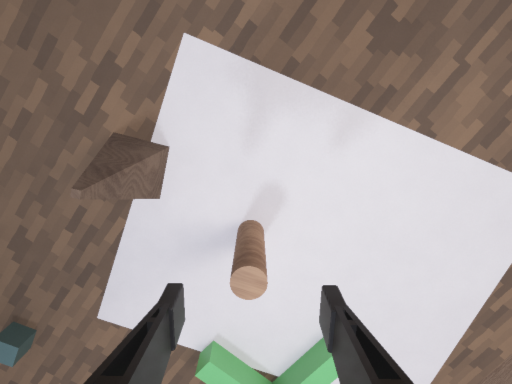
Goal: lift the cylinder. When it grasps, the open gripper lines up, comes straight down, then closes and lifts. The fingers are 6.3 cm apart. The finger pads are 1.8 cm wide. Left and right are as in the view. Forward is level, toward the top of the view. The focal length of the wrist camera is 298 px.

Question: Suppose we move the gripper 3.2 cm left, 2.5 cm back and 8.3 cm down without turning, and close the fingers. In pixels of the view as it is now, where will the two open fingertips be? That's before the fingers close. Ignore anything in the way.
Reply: (169, 264) and (252, 265)

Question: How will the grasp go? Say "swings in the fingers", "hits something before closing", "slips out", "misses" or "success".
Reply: hits something before closing

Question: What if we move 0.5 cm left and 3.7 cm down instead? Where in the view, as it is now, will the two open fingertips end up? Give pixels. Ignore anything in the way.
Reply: (190, 263) and (297, 264)

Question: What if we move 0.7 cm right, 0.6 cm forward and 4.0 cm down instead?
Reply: (212, 251) and (318, 253)

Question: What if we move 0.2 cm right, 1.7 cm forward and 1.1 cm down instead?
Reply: (192, 257) and (322, 259)

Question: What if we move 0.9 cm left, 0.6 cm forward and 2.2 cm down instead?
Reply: (175, 266) and (294, 268)

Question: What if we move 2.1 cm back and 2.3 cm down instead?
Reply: (196, 309) and (309, 311)

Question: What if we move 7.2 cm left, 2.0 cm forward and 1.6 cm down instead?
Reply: (45, 248) and (171, 250)

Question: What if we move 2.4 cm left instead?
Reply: (132, 302) and (268, 304)

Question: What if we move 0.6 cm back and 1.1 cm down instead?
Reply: (190, 298) and (314, 299)
